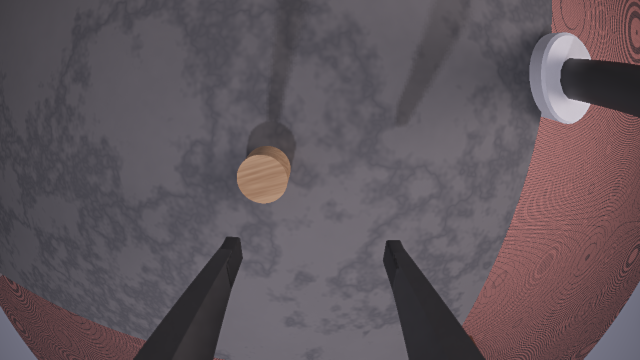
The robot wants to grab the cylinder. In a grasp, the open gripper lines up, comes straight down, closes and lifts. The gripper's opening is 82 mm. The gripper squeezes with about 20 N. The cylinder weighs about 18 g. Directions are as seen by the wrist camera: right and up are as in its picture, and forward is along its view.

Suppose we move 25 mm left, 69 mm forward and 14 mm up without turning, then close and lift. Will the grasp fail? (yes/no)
yes

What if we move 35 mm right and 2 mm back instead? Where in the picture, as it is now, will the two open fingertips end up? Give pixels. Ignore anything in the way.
(301, 250) and (440, 248)

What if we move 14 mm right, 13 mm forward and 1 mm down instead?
(269, 245) and (400, 246)

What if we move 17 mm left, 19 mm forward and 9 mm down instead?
(225, 252) and (350, 257)

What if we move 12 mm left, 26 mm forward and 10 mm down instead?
(235, 252) and (357, 255)

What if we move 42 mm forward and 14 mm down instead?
(258, 253) and (370, 255)

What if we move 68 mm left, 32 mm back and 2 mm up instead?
(113, 248) and (253, 264)

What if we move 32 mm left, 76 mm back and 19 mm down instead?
(120, 329) and (334, 359)

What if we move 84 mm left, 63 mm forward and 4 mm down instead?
(170, 230) and (261, 236)
